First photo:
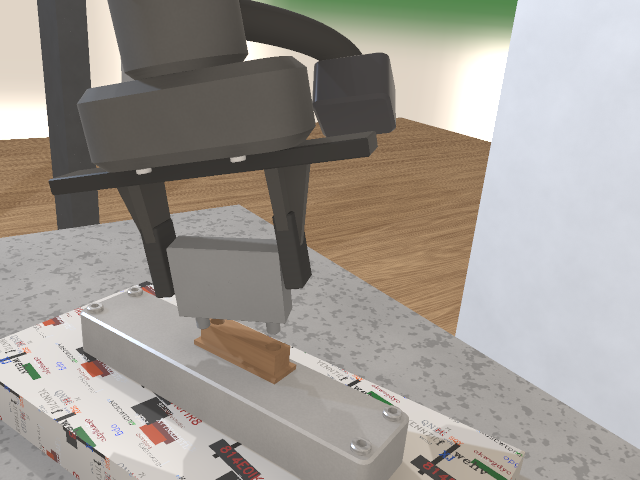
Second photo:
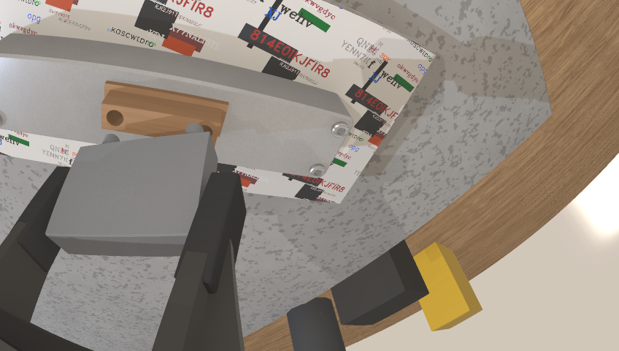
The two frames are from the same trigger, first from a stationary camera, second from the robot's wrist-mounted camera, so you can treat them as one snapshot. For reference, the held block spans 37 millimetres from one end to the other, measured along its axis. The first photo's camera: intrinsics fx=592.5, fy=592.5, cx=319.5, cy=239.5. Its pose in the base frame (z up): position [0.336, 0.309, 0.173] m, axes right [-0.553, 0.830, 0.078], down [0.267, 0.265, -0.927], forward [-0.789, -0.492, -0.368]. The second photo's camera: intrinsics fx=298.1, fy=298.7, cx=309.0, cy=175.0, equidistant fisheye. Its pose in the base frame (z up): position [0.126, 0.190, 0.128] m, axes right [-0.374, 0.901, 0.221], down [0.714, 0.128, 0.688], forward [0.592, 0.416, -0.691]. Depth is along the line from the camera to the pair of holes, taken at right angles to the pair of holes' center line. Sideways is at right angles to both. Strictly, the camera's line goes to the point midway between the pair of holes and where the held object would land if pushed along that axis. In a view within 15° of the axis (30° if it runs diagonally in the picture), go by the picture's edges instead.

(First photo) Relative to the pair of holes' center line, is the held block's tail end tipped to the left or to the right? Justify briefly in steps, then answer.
Leading end at [238, 328]
30 mm back along its center line: [228, 260]
If it were straight, that would be at [240, 257]
The difference has a component of 11.8 px to the left
At about 2.76 px/mm, that's 11.8 / 2.76 = 4.3 mm
Its tail end leans asin(4.3 / 30) = 8° that way, so its leading end points to the right
So: left

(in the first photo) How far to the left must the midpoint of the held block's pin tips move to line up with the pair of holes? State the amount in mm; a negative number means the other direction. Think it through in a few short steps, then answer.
Leading end at [238, 328], pair of holes at [244, 333]
Gap along the axis ≈ 2.1 mm
Pushed straight in, it lands at [238, 333]
Its miss has a component of 6.4 px to the left
Scale that way ≈ 2.6 px/mm
Offset = 6.4 / 2.6 = 2.5 mm
So: -2.5

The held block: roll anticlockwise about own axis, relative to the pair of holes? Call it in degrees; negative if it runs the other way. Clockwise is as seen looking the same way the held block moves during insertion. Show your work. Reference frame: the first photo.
Across its leading end, its midline runs from [197, 325] to [280, 331]
Matched to the pair of holes, that would run from [207, 316] to [272, 342]
So it's rolled about 23° anticlockwise
So: 23

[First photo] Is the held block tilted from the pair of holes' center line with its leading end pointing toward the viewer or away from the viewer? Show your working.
If it were straight, the held block would be seen about 60° from end-on
It's seen about 56° from end-on
Its tail end leans 60 - 56 = 4° toward the viewer, so its leading end points away from the viewer
So: away
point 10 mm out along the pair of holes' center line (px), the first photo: [245, 310]
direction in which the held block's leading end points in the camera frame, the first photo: [0.06, 0.89, 0.45]
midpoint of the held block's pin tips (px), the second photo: [151, 133]
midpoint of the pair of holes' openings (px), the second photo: [158, 125]
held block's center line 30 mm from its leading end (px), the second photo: [124, 220]
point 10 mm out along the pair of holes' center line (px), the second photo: [152, 145]
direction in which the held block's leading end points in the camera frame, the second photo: [-0.11, -0.77, 0.62]
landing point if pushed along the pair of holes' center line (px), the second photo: [152, 129]

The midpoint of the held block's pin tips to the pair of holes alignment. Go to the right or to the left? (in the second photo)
right

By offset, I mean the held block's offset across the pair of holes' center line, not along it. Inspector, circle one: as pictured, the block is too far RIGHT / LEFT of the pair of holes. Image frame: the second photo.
Left
